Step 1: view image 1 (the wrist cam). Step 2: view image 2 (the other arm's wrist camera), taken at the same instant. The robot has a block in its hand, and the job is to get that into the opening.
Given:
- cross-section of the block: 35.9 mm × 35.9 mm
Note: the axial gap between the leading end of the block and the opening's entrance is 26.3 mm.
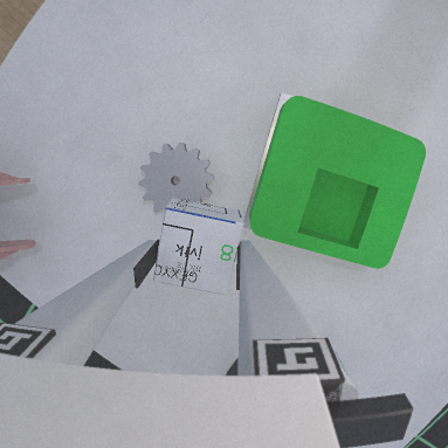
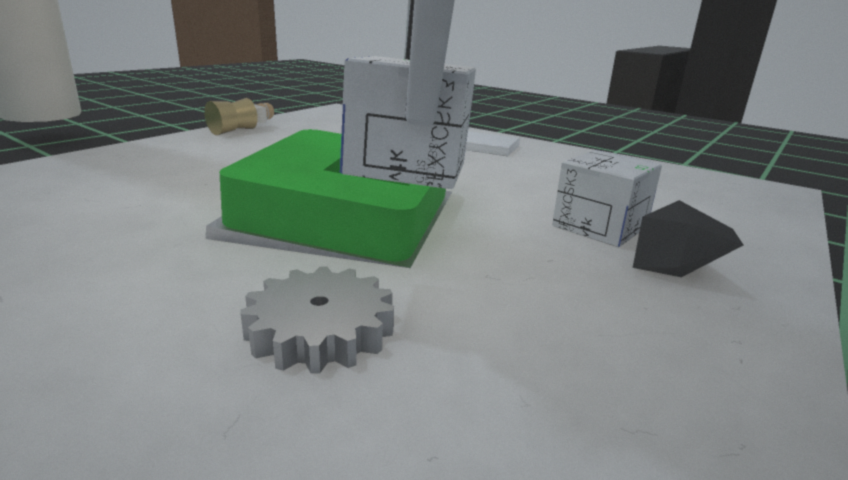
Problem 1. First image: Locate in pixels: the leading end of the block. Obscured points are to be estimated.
(199, 234)
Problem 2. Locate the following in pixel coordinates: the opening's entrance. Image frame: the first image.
(338, 209)
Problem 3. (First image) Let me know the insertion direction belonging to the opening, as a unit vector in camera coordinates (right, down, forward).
[0.00, -0.22, 0.98]
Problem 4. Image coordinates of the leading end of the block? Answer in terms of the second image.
(406, 169)
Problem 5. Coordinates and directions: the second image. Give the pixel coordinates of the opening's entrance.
(378, 165)
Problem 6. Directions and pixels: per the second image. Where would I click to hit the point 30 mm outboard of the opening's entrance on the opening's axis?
(383, 105)
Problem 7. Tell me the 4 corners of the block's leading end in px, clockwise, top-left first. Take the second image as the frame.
(342, 174), (369, 153), (461, 165), (451, 189)
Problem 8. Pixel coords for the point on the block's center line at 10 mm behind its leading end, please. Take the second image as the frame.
(409, 140)
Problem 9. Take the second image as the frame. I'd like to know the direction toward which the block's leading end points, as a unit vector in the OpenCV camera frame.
[-0.10, 0.93, 0.36]
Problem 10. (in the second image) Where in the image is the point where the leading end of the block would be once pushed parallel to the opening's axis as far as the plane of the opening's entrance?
(399, 239)
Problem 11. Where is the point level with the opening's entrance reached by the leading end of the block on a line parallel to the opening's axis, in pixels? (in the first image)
(204, 224)
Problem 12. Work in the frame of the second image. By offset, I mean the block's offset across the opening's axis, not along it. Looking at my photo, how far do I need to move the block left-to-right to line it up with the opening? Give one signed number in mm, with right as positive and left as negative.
-11.4 mm
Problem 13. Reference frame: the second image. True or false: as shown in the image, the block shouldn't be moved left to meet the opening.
False
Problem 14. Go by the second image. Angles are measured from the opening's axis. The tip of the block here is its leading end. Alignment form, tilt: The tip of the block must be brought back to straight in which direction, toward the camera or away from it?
The tip must be brought back 4° away from the camera.
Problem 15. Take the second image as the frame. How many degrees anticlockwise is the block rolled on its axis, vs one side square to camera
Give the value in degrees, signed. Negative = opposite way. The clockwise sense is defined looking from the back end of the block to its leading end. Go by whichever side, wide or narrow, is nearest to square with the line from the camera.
-9
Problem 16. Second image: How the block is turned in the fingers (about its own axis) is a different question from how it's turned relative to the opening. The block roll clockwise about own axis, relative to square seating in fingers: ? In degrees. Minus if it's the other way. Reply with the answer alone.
+13
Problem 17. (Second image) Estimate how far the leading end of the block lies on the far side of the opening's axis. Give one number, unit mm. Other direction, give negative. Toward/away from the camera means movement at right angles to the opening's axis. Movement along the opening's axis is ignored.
-83.4
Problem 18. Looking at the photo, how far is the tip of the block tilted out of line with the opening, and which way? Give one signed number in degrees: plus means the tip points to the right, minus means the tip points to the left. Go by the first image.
-4°
